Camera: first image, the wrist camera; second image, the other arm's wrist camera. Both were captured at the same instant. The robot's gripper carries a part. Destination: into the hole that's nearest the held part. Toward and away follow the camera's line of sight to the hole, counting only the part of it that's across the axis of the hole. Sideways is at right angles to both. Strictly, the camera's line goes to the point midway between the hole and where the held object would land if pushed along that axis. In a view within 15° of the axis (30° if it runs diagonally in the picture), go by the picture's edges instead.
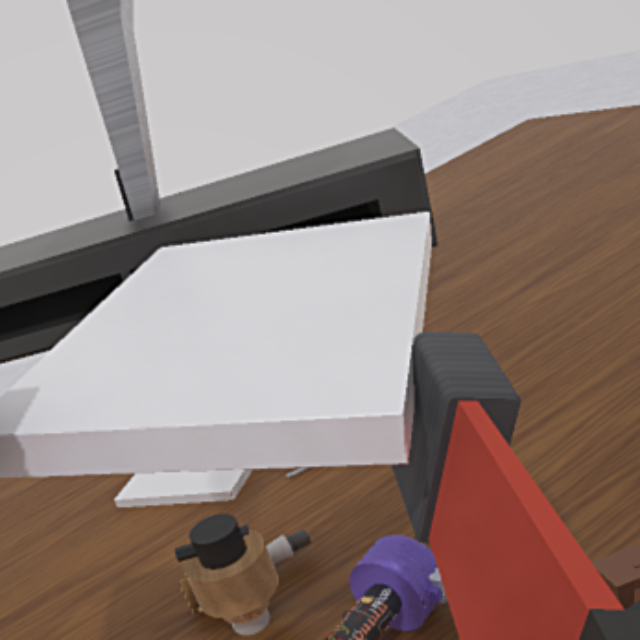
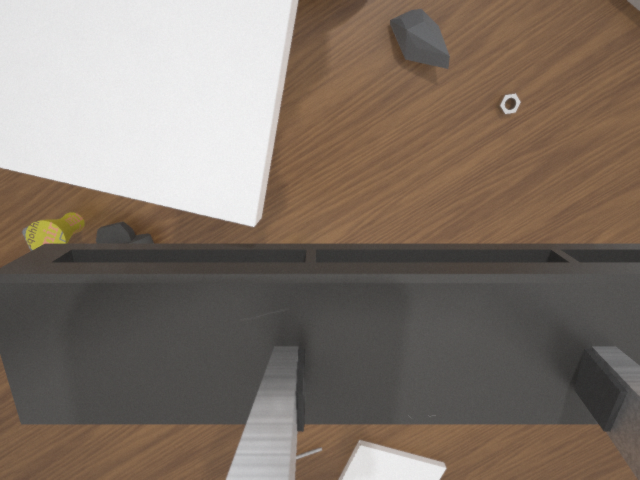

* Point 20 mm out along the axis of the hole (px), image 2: (174, 174)
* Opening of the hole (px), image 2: (183, 255)
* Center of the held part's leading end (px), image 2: (132, 193)
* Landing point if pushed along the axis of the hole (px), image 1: (287, 228)
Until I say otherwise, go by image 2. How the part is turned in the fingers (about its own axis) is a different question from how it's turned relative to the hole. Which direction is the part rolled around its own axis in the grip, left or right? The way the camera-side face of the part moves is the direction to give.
Right
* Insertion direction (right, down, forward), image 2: [0.00, 0.94, 0.33]
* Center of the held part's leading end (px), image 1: (289, 245)
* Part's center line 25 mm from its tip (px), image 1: (267, 281)
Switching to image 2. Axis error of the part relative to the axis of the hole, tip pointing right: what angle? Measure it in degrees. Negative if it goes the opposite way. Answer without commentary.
-11
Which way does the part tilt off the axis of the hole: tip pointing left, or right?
Left
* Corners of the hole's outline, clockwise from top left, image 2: (51, 262), (71, 249), (306, 249), (305, 262)
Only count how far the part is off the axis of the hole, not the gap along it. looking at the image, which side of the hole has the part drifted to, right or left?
left
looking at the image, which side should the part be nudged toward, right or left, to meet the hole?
right
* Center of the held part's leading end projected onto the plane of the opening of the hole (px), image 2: (142, 261)
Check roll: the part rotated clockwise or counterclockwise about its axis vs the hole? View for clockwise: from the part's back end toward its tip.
Clockwise
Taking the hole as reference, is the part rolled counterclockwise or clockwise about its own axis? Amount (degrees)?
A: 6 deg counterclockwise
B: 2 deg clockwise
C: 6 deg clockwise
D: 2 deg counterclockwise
C
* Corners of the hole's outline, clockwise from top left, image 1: (129, 270), (378, 199), (385, 234), (140, 302)
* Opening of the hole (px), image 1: (254, 253)
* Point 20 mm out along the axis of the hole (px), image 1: (254, 276)
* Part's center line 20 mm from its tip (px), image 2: (137, 101)
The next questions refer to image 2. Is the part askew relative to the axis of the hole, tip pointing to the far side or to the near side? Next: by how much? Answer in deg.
Far side, 6 deg
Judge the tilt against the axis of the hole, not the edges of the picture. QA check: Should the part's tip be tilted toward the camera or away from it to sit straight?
The tip should be tilted 6° toward the camera.
